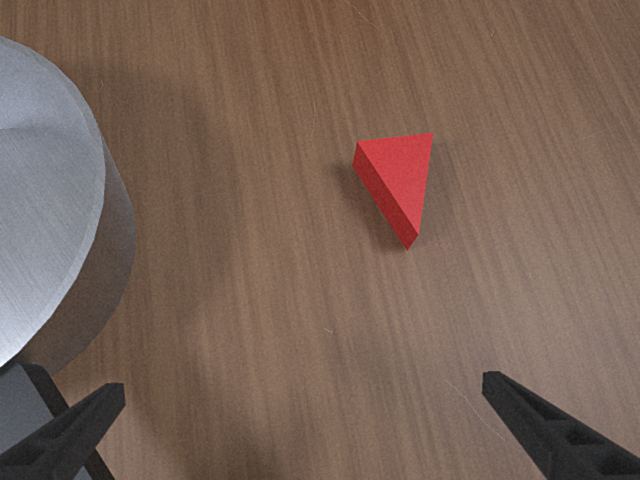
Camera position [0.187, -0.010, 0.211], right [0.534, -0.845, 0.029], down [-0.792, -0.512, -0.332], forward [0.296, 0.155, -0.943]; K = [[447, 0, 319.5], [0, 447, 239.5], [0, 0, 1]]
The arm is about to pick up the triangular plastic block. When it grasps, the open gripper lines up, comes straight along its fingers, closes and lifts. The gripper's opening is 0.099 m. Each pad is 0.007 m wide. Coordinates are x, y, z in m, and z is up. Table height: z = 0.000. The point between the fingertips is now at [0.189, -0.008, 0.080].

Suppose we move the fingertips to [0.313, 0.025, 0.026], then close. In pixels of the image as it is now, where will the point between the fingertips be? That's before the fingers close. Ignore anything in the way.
[387, 124]

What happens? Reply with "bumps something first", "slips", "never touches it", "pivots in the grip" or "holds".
never touches it

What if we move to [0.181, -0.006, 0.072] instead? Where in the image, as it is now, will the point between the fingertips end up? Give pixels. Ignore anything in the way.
[286, 410]

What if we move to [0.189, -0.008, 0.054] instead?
[306, 389]

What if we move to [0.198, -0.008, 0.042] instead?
[320, 366]

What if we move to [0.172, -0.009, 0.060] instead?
[278, 439]
